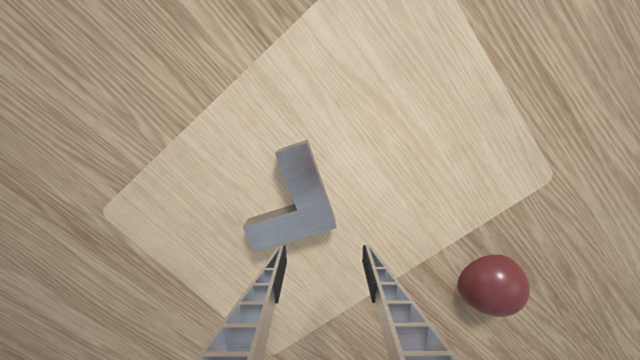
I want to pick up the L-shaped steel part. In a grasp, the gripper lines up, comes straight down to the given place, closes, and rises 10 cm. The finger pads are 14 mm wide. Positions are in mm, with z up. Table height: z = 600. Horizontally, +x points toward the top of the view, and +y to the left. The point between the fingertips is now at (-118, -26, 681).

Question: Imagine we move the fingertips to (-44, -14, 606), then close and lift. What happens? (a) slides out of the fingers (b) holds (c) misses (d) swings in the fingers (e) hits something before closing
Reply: c

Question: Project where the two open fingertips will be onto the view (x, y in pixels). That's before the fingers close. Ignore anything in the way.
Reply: (280, 129) and (339, 128)
